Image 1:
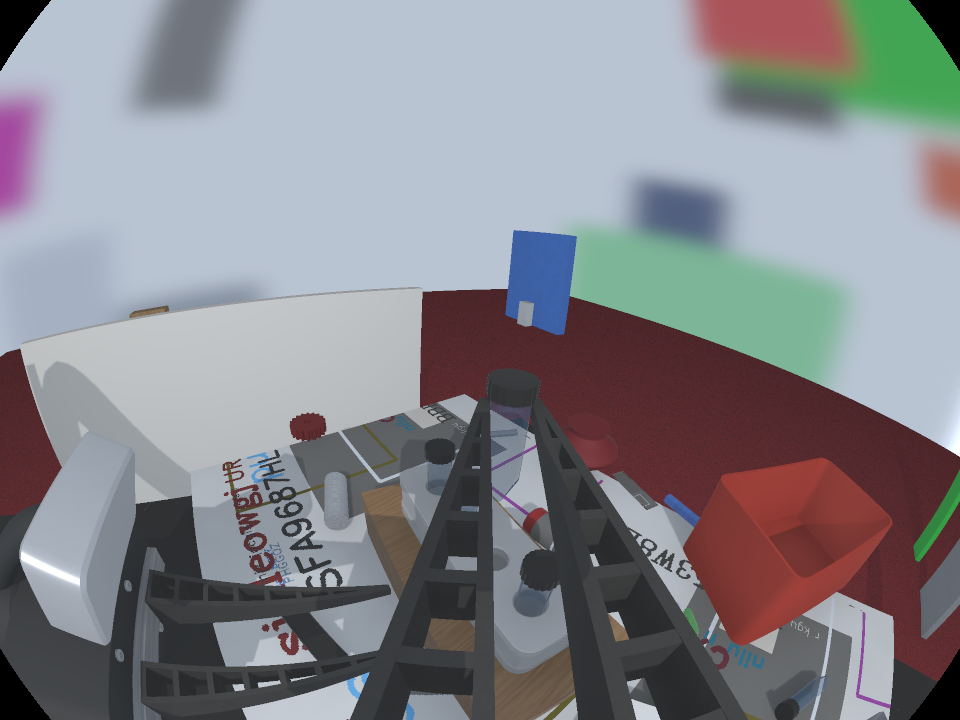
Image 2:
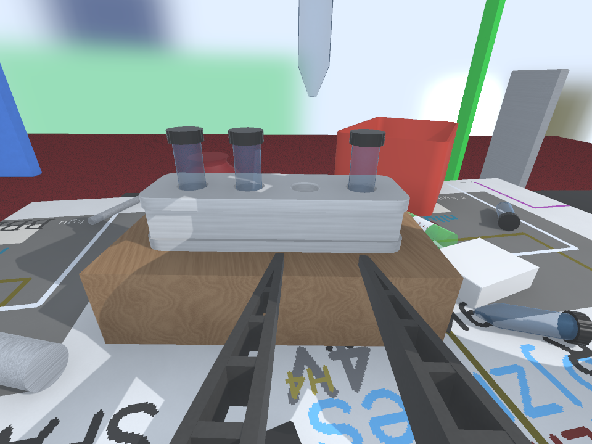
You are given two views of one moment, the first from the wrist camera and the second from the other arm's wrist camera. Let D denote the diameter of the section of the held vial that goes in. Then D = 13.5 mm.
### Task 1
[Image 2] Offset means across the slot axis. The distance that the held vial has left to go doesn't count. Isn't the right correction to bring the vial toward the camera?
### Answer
No
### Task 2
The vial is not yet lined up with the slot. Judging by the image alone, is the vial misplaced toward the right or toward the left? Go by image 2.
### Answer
Toward the right
